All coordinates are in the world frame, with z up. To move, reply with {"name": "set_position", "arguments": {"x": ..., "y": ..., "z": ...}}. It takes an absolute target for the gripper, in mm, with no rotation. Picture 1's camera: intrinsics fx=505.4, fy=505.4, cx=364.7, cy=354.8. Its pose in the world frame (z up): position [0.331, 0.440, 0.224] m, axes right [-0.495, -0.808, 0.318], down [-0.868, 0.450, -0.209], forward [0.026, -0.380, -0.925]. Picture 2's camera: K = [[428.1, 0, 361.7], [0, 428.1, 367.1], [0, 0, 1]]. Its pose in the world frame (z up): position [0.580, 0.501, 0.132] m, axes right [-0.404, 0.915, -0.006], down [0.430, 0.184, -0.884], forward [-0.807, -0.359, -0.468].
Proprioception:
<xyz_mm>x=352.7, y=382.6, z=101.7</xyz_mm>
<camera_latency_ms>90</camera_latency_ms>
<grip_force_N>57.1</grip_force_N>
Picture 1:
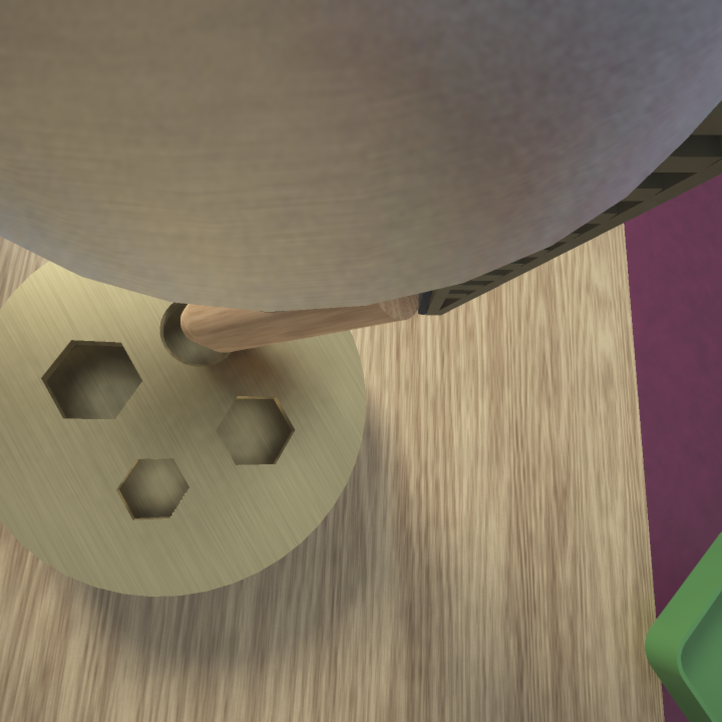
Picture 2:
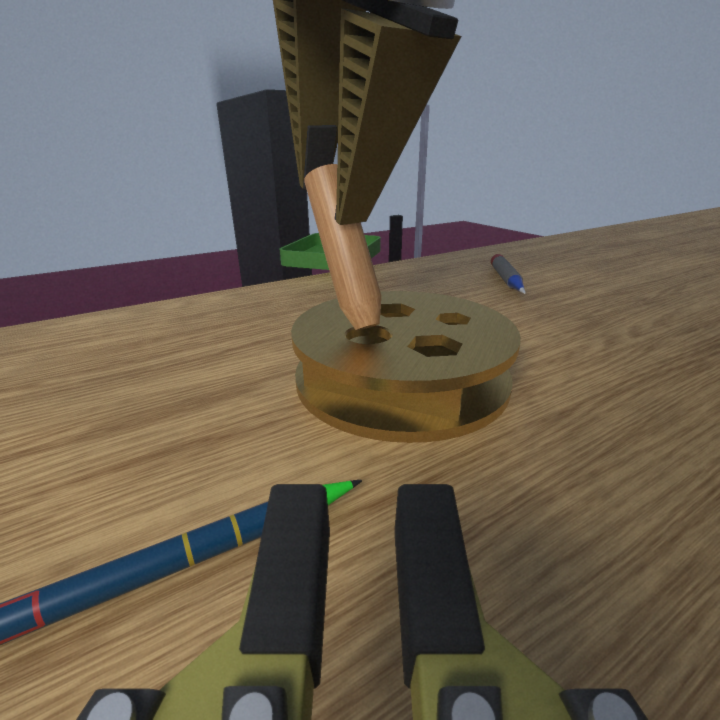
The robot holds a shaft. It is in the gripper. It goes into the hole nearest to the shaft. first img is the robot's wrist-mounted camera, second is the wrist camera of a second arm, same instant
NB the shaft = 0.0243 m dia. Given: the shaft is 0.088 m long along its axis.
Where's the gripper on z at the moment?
101.7 mm
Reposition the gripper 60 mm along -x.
{"name": "set_position", "arguments": {"x": 292.7, "y": 382.6, "z": 101.7}}
